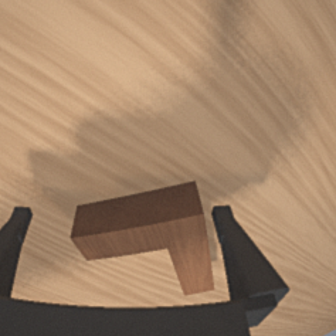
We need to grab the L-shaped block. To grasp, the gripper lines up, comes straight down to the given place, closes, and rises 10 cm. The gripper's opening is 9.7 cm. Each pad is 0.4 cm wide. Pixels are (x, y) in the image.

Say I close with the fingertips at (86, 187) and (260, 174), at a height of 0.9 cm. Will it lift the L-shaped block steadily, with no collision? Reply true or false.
false
